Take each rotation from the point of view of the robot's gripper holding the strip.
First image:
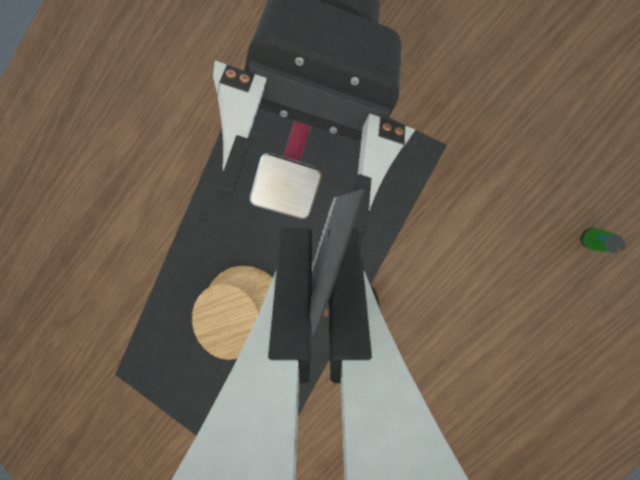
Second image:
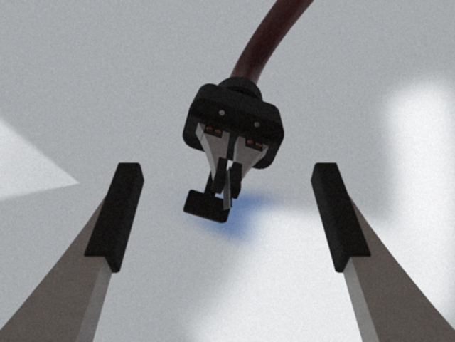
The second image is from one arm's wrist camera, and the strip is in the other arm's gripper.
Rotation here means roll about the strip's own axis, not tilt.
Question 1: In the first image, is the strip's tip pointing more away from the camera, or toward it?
away
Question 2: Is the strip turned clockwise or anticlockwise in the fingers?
clockwise
